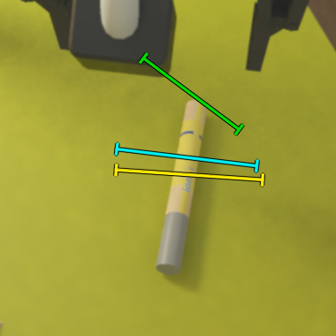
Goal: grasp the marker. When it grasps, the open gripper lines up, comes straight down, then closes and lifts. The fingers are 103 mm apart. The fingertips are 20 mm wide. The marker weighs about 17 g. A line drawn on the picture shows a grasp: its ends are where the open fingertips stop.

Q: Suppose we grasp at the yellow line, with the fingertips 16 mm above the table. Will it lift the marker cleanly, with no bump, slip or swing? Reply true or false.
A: false
